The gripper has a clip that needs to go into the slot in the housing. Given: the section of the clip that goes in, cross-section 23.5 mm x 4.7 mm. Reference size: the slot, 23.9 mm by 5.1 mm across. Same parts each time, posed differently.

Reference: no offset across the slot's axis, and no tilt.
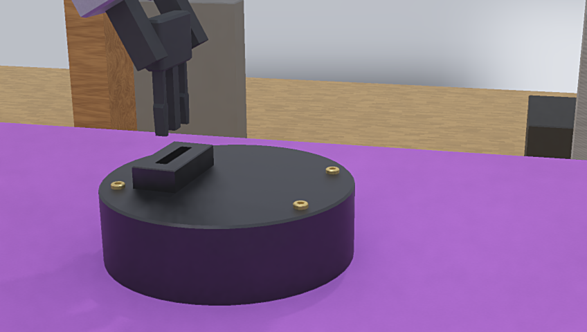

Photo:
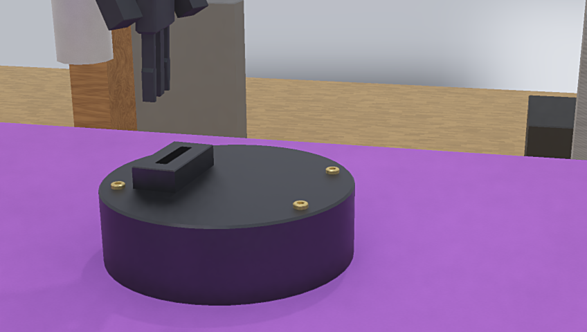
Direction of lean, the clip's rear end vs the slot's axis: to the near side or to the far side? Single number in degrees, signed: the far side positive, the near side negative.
-1
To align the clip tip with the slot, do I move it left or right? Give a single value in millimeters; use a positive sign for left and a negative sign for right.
-5.4
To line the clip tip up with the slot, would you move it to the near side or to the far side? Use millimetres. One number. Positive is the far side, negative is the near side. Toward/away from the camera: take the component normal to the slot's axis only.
6.9
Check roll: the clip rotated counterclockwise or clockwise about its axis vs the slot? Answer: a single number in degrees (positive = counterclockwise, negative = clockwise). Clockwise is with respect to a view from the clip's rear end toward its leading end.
10

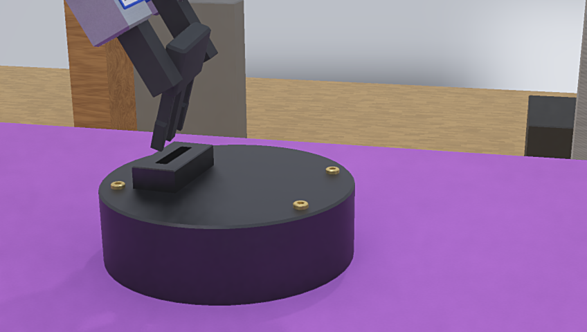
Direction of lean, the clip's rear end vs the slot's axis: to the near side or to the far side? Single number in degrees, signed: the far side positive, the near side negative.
-17
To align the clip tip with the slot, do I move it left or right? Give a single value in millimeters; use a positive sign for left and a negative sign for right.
-2.5
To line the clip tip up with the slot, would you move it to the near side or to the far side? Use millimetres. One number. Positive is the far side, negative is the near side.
4.4
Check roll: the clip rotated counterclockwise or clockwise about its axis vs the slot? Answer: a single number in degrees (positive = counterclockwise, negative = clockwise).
4

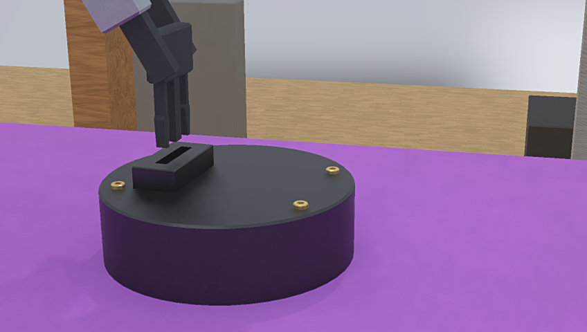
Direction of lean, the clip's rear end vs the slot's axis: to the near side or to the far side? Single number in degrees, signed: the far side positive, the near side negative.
0
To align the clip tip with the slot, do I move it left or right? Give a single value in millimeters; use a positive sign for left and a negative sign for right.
0.1
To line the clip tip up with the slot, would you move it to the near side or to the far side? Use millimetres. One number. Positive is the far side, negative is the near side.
0.1
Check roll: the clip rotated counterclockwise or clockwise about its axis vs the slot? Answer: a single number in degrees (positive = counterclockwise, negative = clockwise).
0

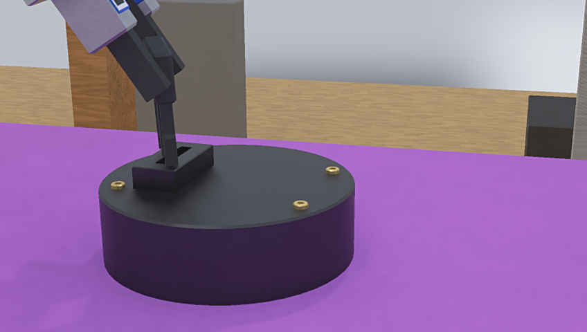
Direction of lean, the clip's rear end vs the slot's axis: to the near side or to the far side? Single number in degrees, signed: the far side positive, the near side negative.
-5
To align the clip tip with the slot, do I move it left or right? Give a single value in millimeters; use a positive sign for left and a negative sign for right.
-2.2
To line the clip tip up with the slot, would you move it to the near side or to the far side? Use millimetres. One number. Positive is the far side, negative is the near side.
4.2
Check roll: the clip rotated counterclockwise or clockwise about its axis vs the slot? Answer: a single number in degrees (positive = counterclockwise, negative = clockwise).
34

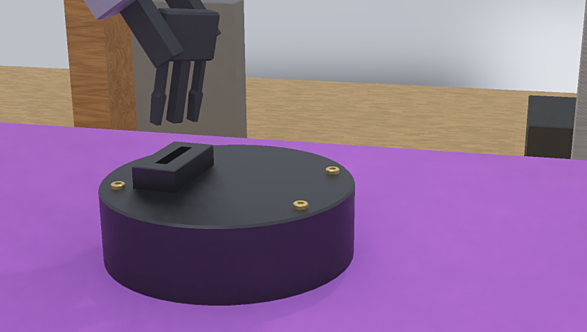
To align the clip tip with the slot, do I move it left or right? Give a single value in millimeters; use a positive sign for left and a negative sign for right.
0.7
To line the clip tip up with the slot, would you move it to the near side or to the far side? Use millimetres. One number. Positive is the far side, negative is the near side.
-4.8
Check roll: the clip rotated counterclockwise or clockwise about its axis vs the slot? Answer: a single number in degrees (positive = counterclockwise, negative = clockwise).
-25
